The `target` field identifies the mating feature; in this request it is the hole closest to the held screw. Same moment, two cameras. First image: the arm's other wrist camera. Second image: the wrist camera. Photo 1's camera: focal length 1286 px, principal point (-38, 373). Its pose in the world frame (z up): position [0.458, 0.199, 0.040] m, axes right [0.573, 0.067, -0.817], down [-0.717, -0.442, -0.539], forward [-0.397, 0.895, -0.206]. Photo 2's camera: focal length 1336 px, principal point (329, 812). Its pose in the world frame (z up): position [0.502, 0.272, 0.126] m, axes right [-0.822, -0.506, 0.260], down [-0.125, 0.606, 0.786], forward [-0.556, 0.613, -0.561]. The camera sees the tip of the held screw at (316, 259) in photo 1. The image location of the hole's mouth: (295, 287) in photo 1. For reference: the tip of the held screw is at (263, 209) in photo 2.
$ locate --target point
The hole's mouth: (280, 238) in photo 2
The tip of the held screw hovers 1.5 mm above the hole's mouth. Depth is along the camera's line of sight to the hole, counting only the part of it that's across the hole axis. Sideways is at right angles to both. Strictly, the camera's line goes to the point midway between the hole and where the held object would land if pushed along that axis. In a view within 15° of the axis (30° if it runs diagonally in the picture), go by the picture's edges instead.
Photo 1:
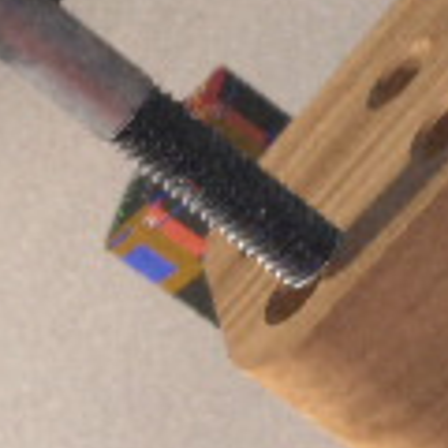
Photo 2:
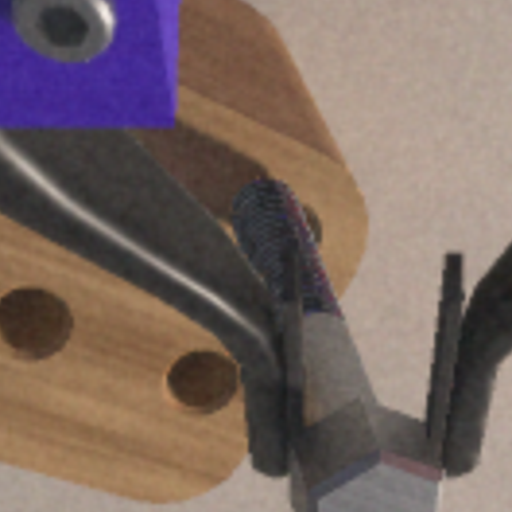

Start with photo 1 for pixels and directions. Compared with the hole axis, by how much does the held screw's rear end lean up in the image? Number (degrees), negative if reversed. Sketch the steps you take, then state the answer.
Tip at (316, 259)
30 mm back along its center line: (91, 81)
If it were straight, that would be at (86, 90)
The difference has a component of 10.4 px up in the image
At about 10.4 px/mm, that's 10.4 / 10.4 = 1.0 mm
Its rear end leans asin(1.0 / 30) = 2° that way, so its tip points down in the image
Answer: +2
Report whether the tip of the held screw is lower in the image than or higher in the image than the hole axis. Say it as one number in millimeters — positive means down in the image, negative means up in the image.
-3.6
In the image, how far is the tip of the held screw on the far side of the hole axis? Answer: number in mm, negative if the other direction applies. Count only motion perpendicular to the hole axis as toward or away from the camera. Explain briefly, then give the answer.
Photo 1: tip at (316, 259), hole at (295, 287)
Photo 2: tip at (263, 209), hole at (280, 238)
Let g be the gap along the axis, d the offset away from photo 1's camera, and s the offset downward in photo 1
s ≈ -3.6 mm
In photo 1 it looks 0.0 mm out along the axis: 0.93 g + 0.37 d + 0.01 s = 0.0
In photo 2 it looks -0.4 mm across the axis (right is positive): -0.65 d + 0.76 s = -0.4
Solving: g = 1.5 mm, d = -3.6 mm
Answer: -3.6
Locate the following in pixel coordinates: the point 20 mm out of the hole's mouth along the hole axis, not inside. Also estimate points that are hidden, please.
(148, 181)
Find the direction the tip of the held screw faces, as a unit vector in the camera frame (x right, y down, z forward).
[0.80, 0.57, 0.20]
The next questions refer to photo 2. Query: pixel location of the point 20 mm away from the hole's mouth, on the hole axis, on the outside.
(325, 342)
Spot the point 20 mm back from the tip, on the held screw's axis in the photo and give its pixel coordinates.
(302, 315)
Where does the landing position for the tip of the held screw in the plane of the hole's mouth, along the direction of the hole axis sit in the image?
(260, 202)
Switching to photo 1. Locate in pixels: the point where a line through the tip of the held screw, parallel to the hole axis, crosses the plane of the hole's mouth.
(327, 267)
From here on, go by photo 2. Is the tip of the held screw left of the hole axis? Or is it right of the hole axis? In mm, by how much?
0.4 mm left
